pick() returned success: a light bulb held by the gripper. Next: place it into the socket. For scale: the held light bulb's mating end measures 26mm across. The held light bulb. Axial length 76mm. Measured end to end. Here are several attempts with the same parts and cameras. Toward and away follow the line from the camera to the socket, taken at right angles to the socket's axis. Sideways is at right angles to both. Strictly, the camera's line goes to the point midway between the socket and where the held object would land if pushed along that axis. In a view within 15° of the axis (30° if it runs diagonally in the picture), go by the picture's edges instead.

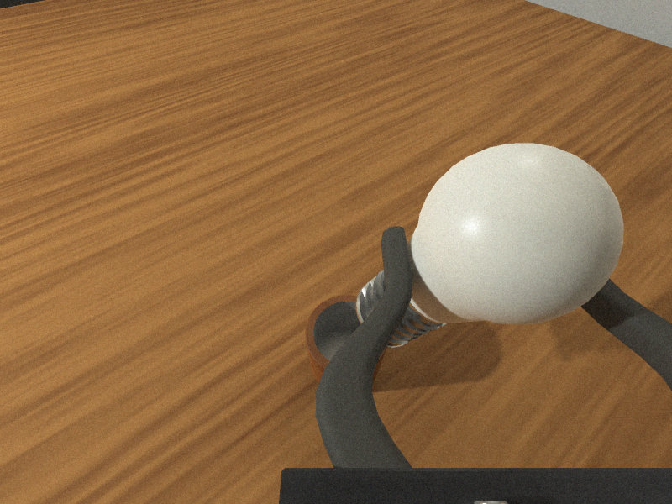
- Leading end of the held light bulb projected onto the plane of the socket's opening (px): (379, 330)

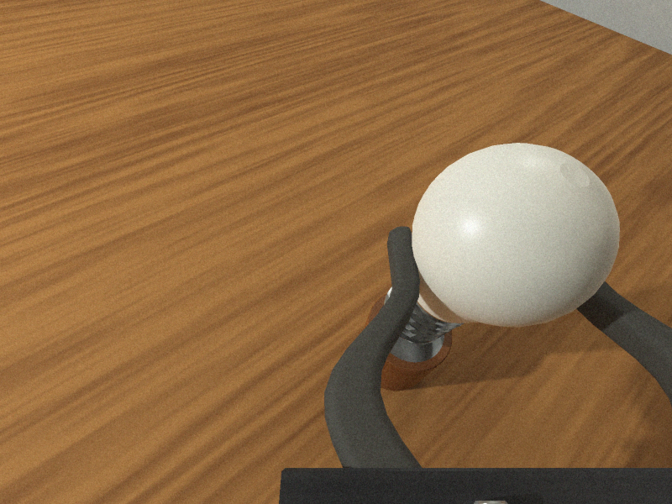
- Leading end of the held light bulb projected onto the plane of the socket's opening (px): (408, 319)

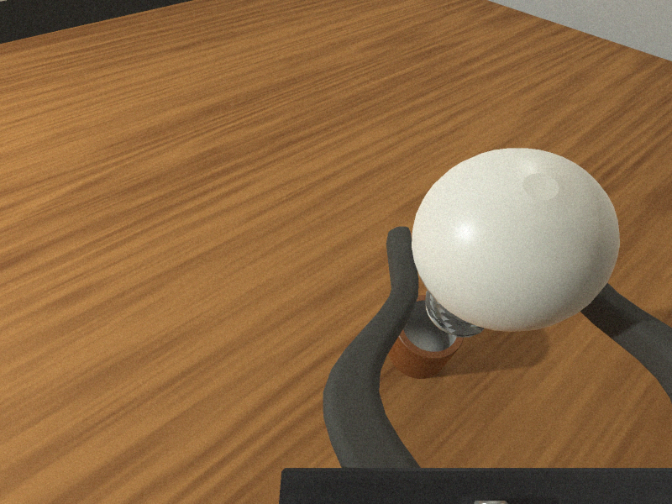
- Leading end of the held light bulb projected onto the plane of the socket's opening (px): (435, 339)

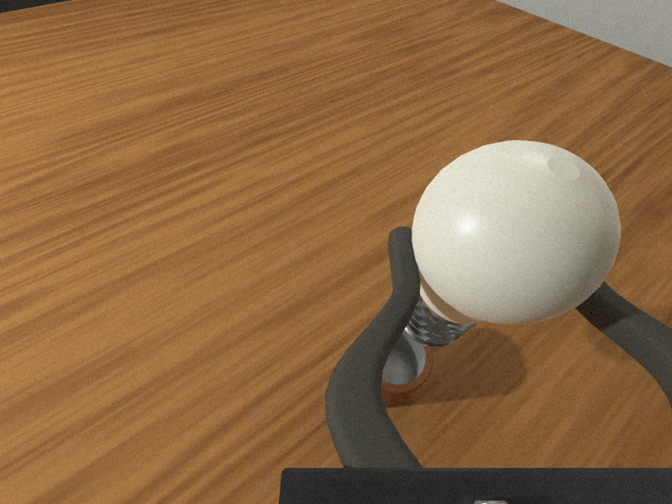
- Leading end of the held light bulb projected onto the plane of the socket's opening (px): (412, 341)

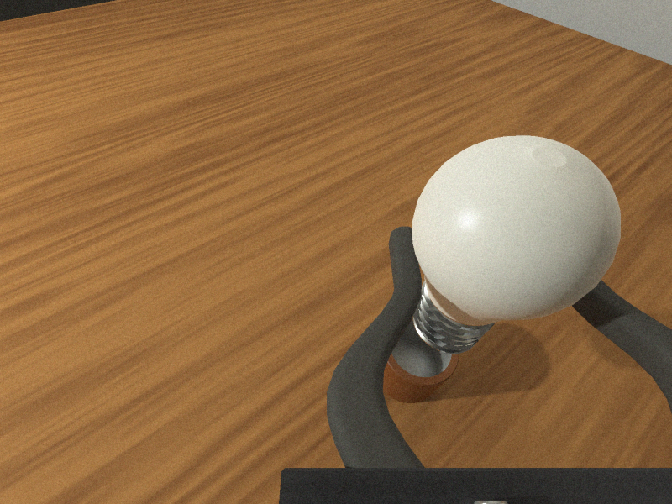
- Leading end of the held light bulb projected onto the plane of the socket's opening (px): (428, 346)

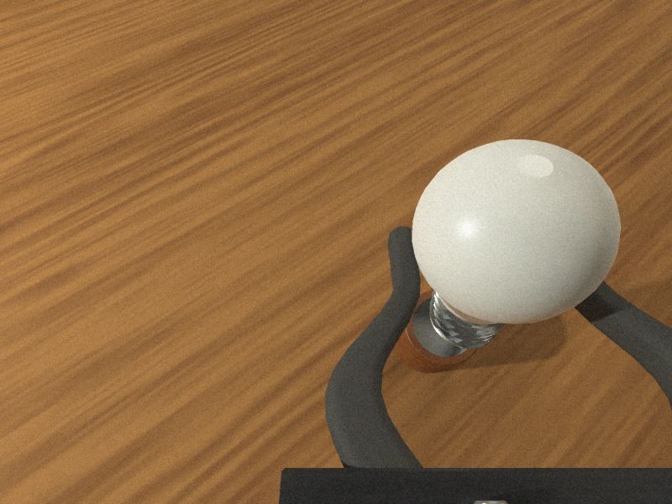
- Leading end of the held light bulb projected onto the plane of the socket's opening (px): (444, 330)
